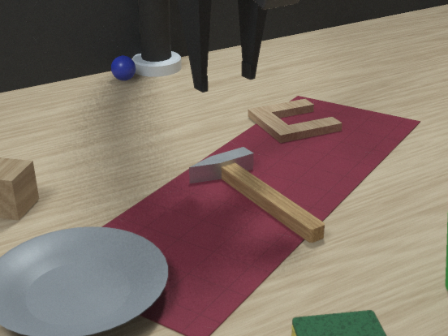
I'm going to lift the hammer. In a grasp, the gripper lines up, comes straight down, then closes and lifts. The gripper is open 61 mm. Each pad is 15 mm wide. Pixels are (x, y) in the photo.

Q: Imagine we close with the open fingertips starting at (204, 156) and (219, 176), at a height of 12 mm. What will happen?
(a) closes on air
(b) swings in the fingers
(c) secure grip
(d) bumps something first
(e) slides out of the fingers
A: c
